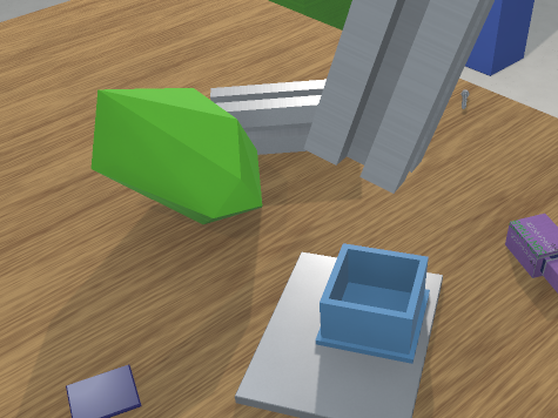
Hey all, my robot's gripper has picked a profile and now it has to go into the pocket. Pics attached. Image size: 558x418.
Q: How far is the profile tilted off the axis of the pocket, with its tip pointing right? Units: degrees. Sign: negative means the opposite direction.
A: -19
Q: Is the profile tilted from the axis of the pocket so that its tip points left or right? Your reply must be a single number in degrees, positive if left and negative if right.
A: 19
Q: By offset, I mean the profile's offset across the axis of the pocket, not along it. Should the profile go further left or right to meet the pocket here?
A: right
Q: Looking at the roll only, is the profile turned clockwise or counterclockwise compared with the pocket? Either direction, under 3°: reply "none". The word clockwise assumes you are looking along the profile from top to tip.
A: Clockwise
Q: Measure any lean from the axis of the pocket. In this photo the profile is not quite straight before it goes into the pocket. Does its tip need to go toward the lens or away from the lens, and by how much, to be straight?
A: Away from the lens, 8°
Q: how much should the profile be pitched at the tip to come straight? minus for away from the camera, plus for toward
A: -8°
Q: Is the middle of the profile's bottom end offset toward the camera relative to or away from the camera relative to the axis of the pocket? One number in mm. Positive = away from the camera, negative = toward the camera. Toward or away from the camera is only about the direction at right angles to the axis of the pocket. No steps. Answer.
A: -19.9
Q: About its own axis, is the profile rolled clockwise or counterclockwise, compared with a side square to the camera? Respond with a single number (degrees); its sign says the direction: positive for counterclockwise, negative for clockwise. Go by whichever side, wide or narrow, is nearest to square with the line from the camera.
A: -11
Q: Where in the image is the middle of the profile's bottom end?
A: (365, 155)
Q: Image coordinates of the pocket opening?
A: (375, 278)
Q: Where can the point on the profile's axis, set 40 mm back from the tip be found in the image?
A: (415, 28)
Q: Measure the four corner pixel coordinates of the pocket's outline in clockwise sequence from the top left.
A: (347, 248), (420, 260), (406, 312), (328, 298)
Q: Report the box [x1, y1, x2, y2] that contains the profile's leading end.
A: [303, 122, 421, 193]
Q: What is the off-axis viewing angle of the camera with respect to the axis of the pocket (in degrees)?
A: 46°
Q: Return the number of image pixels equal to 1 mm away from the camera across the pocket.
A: 1.7
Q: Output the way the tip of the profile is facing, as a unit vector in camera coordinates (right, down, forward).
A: [-0.29, 0.76, 0.59]
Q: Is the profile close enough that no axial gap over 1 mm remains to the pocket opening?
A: No
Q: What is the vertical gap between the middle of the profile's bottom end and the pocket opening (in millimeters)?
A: 71.9 mm
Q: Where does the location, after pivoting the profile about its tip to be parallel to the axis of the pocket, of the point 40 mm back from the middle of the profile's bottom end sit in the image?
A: (367, 27)
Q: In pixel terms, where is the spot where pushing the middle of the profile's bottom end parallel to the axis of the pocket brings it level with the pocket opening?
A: (362, 314)
